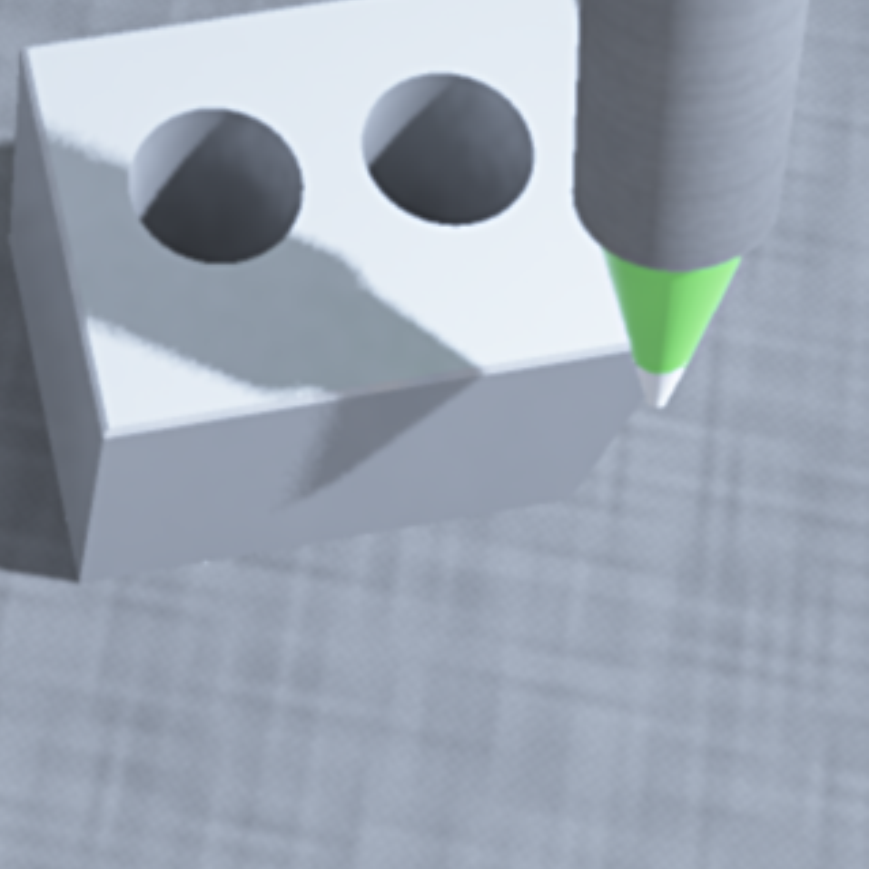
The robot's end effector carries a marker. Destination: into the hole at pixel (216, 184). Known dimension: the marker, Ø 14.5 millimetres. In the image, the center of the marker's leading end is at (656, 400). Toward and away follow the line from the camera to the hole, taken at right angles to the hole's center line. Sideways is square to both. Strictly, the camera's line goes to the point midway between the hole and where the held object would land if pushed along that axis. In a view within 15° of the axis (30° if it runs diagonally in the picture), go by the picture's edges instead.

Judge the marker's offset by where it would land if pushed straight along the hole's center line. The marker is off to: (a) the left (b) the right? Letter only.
b

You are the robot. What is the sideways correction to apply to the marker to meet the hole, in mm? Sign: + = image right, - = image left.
-40 mm

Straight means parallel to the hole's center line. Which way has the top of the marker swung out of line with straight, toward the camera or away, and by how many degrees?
Away from the camera, 9.0°

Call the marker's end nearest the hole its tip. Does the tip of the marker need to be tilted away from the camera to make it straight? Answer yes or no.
yes

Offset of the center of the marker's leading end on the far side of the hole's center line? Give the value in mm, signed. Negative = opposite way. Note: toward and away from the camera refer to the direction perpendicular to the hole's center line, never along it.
-7

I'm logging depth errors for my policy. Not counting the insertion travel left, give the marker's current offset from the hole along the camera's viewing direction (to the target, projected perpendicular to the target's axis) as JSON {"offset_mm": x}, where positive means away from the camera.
{"offset_mm": -7}

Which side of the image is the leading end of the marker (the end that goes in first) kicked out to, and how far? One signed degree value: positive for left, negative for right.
-15.6°

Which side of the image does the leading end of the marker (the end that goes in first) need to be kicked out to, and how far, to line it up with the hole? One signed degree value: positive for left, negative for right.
15.6°
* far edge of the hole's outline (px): (251, 115)
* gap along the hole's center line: 9 mm
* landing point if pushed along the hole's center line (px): (625, 440)
